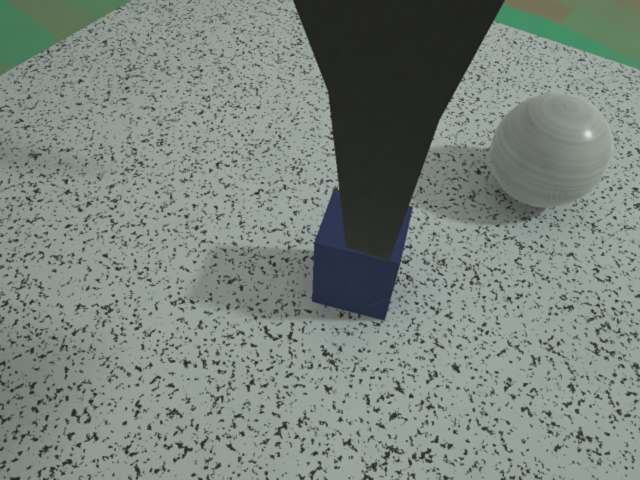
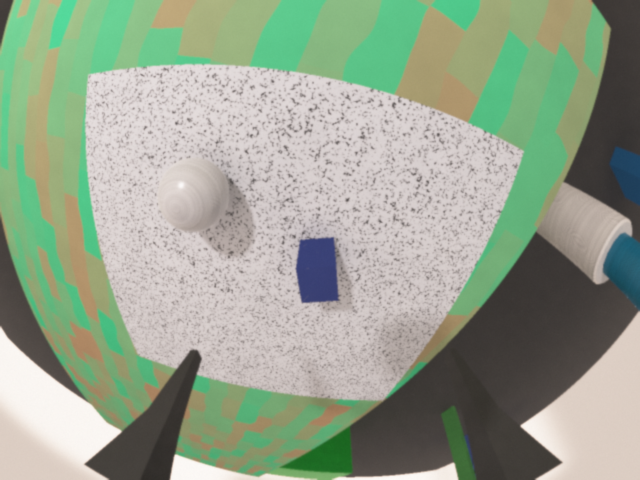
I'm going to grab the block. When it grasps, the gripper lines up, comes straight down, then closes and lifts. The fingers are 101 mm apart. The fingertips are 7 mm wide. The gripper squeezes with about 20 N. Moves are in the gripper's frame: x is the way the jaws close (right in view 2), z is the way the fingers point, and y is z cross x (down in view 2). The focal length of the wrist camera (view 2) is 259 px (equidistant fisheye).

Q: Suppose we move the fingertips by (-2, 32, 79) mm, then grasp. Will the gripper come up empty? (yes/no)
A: yes

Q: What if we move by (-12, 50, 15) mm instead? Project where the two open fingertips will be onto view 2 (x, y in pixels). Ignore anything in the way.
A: (217, 382) and (391, 386)

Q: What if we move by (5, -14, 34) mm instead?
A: (224, 279) and (439, 277)

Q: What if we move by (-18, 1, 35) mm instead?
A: (193, 300) and (389, 302)

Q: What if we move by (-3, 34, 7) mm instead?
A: (219, 380) and (414, 381)
